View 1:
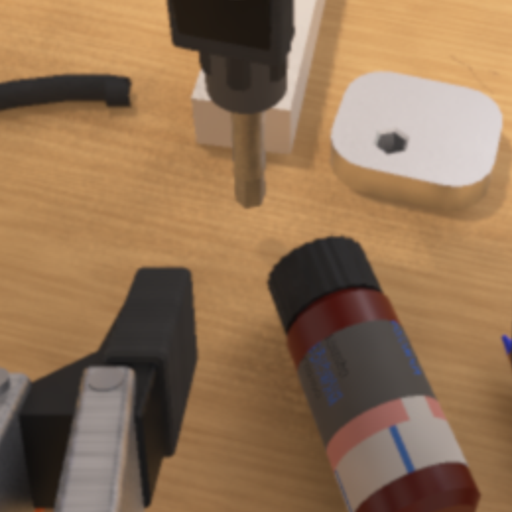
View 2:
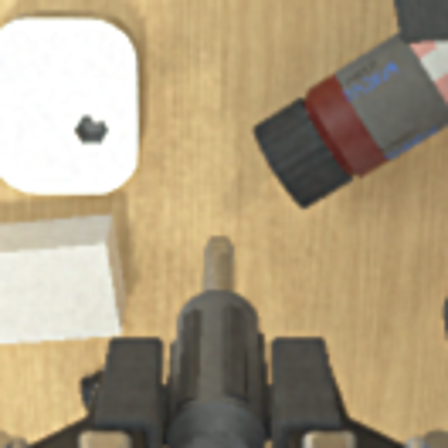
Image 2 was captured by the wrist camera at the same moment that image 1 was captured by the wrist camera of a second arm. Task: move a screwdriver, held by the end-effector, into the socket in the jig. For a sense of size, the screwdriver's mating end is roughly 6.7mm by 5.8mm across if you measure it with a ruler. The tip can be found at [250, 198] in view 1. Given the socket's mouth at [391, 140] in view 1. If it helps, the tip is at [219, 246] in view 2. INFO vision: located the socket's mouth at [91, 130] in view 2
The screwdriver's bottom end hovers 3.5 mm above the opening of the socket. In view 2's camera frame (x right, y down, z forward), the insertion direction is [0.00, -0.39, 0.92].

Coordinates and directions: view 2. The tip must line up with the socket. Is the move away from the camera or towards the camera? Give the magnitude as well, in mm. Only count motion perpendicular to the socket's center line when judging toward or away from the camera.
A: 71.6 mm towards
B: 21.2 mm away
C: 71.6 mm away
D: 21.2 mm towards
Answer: D
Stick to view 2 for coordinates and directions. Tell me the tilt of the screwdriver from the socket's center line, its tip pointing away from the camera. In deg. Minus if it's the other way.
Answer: +1
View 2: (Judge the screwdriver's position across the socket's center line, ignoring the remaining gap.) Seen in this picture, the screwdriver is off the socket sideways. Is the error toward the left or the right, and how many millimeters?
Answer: Toward the right, 30.9 mm
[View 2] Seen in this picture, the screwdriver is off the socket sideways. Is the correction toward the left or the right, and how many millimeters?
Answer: Toward the left, 30.9 mm
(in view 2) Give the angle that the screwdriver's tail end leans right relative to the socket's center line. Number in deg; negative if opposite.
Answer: -1
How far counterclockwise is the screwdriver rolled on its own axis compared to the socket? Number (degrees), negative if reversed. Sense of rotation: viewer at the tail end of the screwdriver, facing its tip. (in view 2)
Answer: +1
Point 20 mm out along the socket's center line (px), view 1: [397, 80]
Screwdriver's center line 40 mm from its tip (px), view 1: [246, 65]
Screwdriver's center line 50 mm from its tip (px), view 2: [217, 367]
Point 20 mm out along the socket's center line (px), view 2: [79, 164]
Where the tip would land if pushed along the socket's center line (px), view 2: [219, 239]
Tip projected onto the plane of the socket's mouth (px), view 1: [250, 208]
